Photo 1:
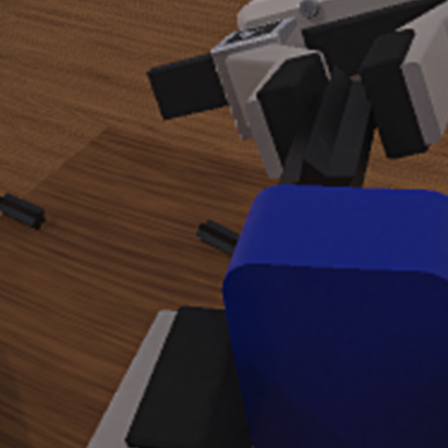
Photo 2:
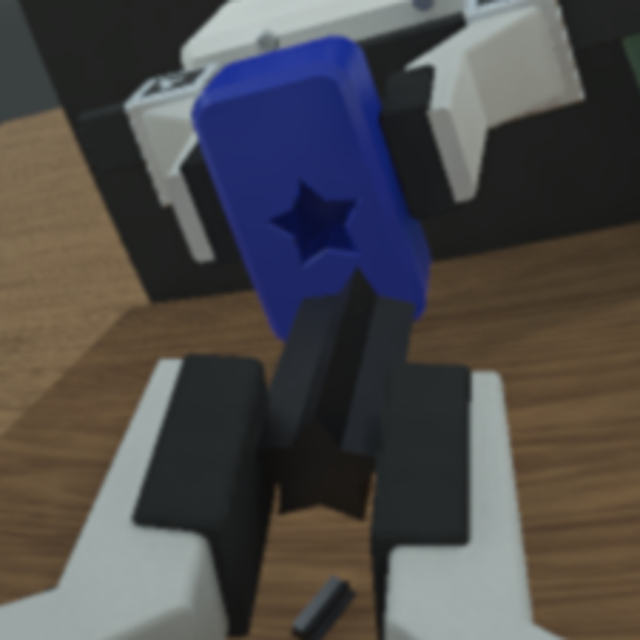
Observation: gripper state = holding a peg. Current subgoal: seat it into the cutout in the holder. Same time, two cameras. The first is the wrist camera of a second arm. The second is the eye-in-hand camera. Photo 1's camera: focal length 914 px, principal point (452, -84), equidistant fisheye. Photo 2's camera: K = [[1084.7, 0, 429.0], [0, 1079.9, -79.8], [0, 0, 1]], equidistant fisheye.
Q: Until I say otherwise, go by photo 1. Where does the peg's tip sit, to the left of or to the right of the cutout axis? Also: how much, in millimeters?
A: 9 mm left

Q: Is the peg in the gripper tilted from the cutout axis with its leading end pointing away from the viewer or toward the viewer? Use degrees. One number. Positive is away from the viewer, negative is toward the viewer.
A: +1

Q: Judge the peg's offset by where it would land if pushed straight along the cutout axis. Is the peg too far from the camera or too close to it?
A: Too far from the camera, by 2 mm.

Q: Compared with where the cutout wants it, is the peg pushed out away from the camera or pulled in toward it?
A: Pushed out

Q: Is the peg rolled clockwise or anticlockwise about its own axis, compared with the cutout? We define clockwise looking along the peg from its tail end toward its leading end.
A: clockwise

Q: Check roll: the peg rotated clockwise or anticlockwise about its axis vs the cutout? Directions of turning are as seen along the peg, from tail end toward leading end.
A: clockwise

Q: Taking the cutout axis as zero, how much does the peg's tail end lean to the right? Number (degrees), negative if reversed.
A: +1
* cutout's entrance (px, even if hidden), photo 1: (359, 329)
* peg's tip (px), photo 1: (319, 194)
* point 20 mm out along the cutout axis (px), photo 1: (374, 236)
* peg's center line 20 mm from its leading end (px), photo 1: (338, 128)
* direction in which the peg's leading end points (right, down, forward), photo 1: [-0.04, 0.31, -0.95]
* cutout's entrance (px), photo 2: (316, 225)
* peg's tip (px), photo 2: (359, 316)
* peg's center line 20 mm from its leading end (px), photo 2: (334, 409)
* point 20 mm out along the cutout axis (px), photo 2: (294, 290)
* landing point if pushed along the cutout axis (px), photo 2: (381, 212)
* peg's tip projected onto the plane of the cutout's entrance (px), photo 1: (283, 326)
